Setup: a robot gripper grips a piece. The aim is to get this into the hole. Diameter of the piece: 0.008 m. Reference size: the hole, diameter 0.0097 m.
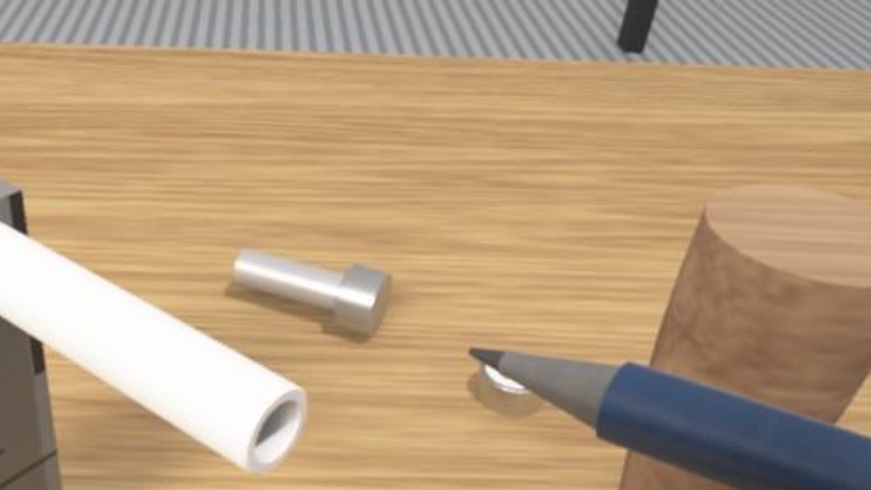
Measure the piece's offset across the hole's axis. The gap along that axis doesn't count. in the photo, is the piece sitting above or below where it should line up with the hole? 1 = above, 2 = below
1
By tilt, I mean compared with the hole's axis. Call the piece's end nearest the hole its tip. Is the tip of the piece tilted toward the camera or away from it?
away
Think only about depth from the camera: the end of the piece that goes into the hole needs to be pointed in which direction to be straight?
Toward the camera
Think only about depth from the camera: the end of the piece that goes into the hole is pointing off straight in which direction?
Away from the camera
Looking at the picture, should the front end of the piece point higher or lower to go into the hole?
higher
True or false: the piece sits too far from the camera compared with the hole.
False
